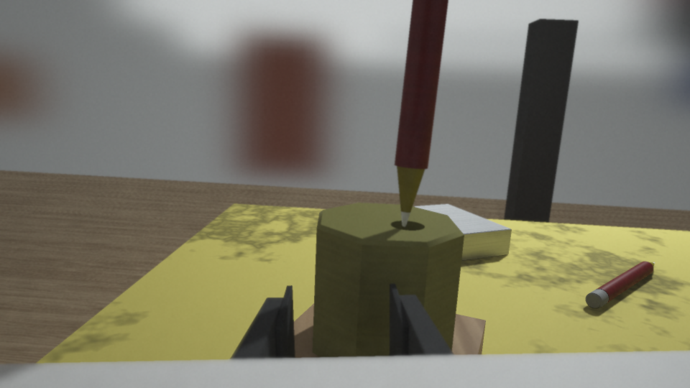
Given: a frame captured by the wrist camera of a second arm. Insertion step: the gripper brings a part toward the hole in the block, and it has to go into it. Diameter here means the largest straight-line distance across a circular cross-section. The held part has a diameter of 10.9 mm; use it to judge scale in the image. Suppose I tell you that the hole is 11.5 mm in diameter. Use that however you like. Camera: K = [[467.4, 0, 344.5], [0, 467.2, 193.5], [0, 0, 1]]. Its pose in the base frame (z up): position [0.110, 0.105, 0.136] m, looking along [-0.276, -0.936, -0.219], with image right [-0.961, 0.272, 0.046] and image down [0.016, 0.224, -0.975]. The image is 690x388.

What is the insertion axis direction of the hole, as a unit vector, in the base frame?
[0.00, 0.00, -1.00]
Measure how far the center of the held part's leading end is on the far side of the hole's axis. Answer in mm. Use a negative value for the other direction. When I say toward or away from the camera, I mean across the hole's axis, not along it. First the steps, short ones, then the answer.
Lower end at (404, 226), hole at (407, 225)
Gap along the axis ≈ 0.2 mm
Pushed straight in, it lands at (404, 226)
Its miss has a component of 1.6 px towards the camera
Scale that way ≈ 0.84 px/mm
Offset = 1.6 / 0.84 = 1.9 mm
Final answer: -1.9
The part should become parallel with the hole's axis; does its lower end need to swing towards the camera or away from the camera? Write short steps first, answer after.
If it were straight, the part would be seen about 74° from end-on
It's seen about 77° from end-on
Its top leans 77 - 74 = 3° away from the camera, so its lower end points towards the camera
Final answer: Away
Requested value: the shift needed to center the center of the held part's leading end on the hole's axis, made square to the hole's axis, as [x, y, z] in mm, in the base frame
[-1.8, -1.3, 0.0]
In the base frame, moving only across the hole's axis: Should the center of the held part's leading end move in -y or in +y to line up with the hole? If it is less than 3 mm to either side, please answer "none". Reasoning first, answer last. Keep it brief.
Move right ≈ 1.1 mm, along [-0.91, 0.41, 0.00]
Move away from the camera ≈ 1.9 mm, along [-0.41, -0.91, 0.00]
y: 1.1 × 0.41 + 1.9 × -0.91 = -1.3 mm
Final answer: none
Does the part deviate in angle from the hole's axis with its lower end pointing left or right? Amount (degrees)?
Left, 2°
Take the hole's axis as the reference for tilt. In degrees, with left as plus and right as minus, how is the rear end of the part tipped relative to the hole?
-2°
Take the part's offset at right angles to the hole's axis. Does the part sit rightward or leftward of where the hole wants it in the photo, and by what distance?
Leftward, 1.1 mm
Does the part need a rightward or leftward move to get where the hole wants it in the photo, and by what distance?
Rightward, 1.1 mm
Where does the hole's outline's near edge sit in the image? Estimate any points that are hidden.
(407, 230)
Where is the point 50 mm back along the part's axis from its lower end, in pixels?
(422, 71)
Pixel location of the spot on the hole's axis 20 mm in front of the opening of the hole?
(412, 166)
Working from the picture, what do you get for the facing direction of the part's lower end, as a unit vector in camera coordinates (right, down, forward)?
[-0.09, 0.98, 0.17]
